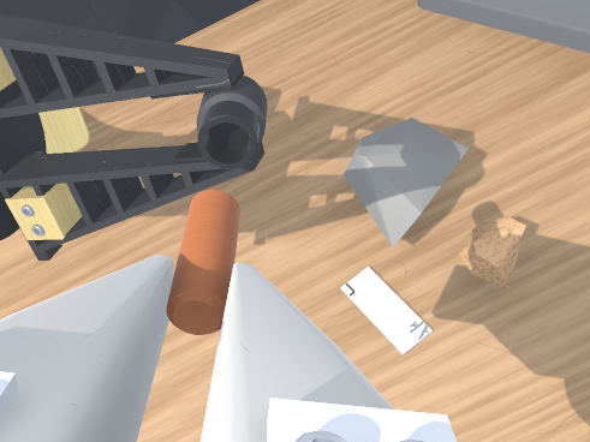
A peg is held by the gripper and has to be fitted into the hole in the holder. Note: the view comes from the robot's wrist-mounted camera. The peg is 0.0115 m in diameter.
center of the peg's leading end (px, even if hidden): (215, 207)
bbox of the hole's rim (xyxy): [204, 122, 250, 163]
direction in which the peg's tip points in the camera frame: [0.06, -0.65, 0.75]
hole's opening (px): (227, 143)
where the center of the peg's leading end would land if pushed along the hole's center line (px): (226, 150)
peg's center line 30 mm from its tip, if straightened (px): (198, 296)

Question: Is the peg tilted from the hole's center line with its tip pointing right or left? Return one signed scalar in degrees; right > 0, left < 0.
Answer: -1

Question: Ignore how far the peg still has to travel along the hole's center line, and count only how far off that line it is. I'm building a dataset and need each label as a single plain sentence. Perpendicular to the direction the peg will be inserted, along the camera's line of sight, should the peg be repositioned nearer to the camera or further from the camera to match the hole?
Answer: It should be repositioned nearer to the camera.

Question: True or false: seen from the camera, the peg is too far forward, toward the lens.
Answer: False
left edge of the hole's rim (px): (204, 139)
